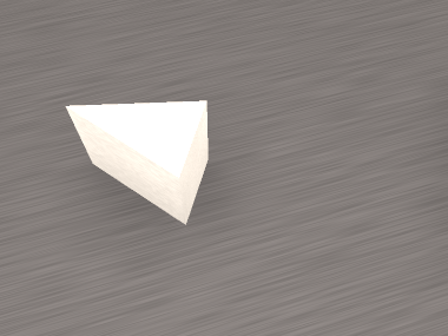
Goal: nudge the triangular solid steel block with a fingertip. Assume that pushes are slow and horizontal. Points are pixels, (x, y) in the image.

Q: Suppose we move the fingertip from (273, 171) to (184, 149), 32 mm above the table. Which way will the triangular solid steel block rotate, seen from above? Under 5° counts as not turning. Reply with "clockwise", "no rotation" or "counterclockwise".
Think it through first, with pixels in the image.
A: In the image, it goes mostly left.
The center of mass is at (156, 157). Projected to the push's height, it's at (153, 142).
The push's line passes through the center of mass.
Pushing left, through the center of mass, slides it with almost no turn.
Answer: no rotation
